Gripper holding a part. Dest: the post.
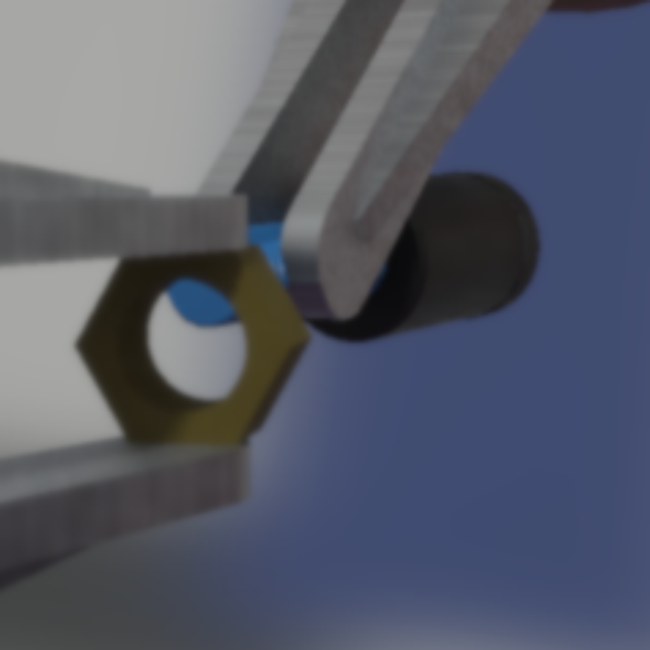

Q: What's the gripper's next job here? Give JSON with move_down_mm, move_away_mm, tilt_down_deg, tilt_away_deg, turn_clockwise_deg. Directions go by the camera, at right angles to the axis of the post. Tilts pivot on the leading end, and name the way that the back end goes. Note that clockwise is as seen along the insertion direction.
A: {"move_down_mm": -4.2, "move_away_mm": 7.3, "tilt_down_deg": -2, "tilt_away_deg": 14, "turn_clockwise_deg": 0}
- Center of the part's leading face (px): (209,335)
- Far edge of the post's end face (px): (163,285)
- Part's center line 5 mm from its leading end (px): (188,343)
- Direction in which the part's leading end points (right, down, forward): [0.20, -0.01, 0.98]
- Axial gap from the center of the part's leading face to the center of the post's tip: 12.6 mm
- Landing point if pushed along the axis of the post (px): (293,319)
